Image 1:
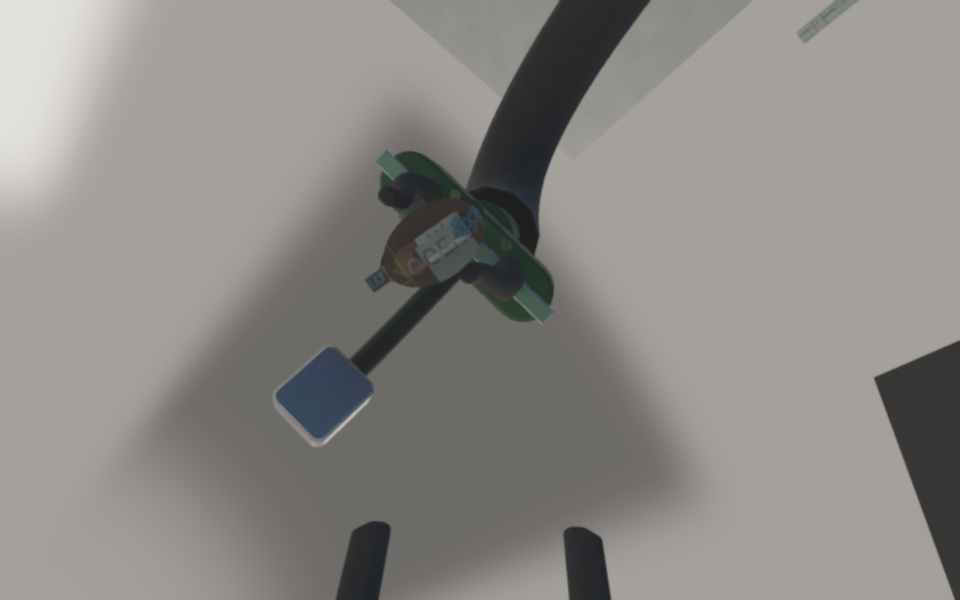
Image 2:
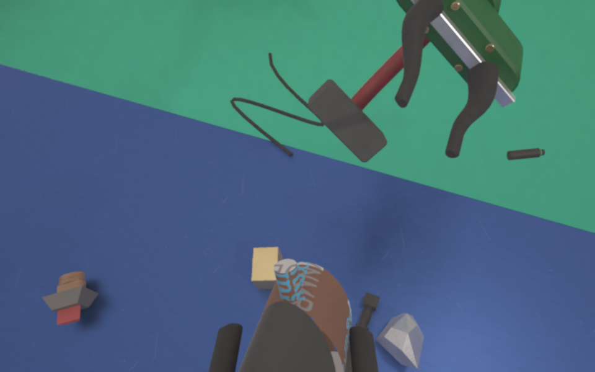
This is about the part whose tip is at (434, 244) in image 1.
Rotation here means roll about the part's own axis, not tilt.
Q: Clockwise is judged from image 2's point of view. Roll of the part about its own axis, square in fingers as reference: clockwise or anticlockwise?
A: Anticlockwise

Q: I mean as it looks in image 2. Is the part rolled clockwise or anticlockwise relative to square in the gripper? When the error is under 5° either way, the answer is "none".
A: Anticlockwise

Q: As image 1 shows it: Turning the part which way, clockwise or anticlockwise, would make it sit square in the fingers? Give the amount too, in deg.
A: 11° anticlockwise

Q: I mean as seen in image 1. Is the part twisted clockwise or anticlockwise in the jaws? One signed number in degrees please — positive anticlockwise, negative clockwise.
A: -11
